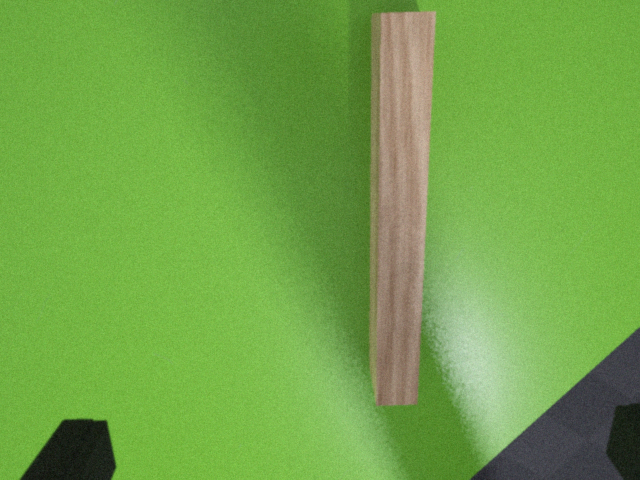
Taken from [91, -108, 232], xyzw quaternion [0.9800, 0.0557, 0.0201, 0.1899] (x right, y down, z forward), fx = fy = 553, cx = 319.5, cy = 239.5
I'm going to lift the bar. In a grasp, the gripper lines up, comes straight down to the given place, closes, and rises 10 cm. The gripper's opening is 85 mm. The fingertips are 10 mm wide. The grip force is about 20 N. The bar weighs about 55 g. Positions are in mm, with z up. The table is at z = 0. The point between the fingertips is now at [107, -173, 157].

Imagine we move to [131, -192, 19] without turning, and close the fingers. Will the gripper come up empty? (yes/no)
no
